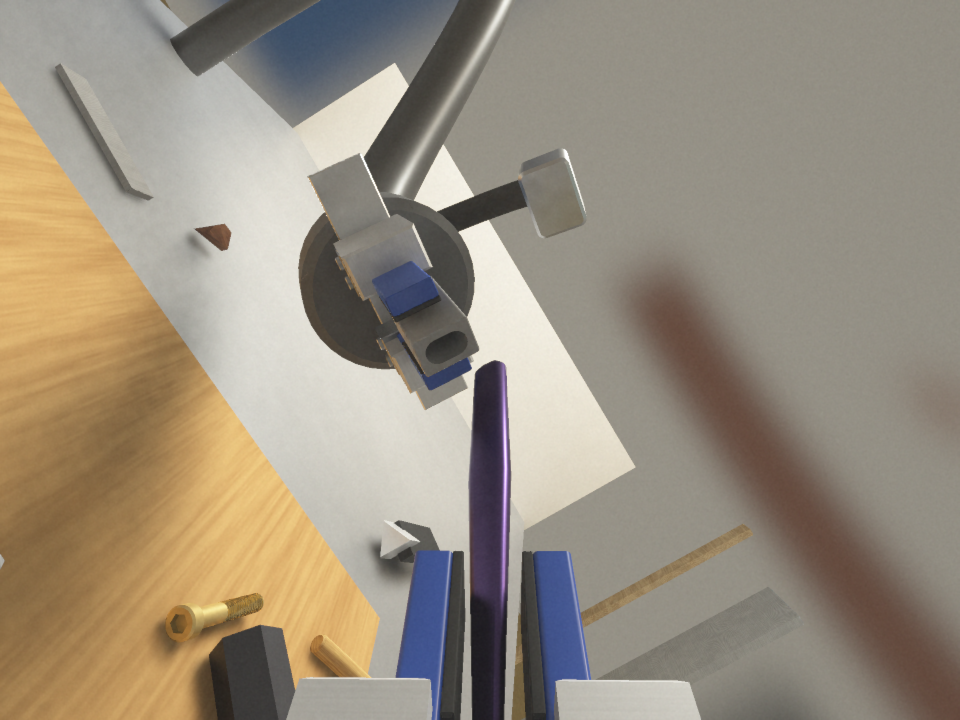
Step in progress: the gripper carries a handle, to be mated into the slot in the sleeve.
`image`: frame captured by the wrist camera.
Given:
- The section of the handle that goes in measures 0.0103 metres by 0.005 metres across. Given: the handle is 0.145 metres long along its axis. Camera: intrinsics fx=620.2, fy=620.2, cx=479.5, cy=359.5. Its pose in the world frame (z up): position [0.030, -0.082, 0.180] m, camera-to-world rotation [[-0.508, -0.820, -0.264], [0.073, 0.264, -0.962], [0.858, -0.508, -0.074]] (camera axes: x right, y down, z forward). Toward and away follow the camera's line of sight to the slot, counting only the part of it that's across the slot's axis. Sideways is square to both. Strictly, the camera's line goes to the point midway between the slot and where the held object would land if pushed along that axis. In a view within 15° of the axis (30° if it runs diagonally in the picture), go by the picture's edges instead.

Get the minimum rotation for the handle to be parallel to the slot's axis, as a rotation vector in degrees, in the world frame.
[17, 4, 13]
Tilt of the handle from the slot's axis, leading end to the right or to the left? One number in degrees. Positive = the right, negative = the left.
16
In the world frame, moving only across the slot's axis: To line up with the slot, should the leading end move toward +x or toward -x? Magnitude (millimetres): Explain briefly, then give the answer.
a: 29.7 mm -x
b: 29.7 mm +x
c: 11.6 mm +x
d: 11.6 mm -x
Move to the right ≈ -7.1 mm, along [0.09, -0.11, 0.99]
Move away from the viewer ≈ -13.0 mm, along [-0.94, -0.32, 0.05]
x: -7.1 × 0.09 + -13.0 × -0.94 = 11.6 mm
Final answer: c
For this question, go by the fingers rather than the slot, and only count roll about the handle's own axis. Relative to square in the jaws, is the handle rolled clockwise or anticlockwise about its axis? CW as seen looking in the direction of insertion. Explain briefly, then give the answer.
Across its leading end, its midline runs from (481, 370) to (499, 362)
Square in the fingers, that would run from (480, 366) to (500, 366)
So it's rolled about 27° anticlockwise
Final answer: anticlockwise
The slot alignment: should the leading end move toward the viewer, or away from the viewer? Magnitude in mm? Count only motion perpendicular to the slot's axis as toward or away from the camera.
13.0 mm toward
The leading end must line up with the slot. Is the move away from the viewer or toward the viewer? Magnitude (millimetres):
13.0 mm toward
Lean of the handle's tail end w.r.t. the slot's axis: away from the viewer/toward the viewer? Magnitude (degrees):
14 degrees toward
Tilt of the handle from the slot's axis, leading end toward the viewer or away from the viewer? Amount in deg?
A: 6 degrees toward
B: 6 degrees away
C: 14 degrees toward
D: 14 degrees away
D
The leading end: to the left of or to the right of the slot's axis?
right
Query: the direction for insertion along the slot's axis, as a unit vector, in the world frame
[0.32, -0.94, -0.14]
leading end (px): (490, 366)
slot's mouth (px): (446, 347)
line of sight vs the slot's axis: 31 degrees
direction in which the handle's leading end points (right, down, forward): [0.02, -0.42, 0.91]
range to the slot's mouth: 18.9 cm
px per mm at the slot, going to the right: 3.3
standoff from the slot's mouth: 3.4 mm
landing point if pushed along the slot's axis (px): (486, 361)
